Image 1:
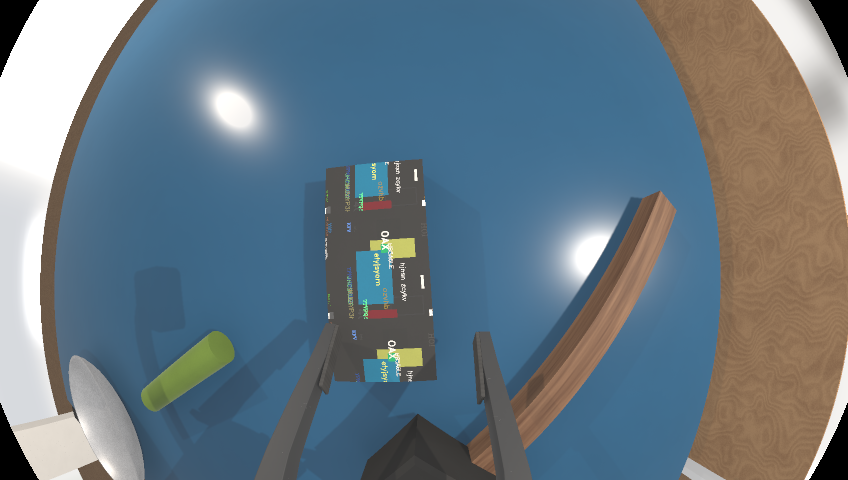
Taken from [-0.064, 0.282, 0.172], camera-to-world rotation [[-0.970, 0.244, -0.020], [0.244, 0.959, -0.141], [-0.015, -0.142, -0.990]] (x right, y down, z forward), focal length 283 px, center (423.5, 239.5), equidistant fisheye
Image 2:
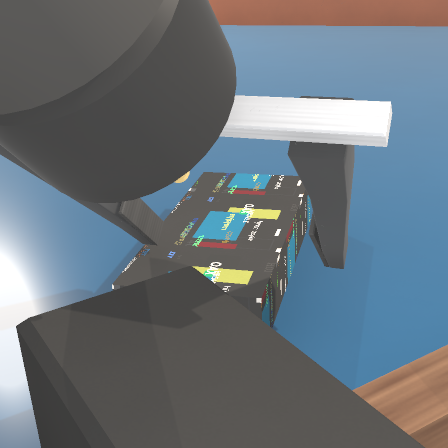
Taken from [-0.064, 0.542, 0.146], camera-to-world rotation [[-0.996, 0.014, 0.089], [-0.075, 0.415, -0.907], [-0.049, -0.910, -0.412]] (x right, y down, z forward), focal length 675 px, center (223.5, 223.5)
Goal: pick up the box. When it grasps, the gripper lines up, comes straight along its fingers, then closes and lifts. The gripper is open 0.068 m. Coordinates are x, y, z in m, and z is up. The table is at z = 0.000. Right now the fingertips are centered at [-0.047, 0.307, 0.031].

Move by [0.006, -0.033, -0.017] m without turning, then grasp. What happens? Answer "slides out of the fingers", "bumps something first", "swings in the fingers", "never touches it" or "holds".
holds
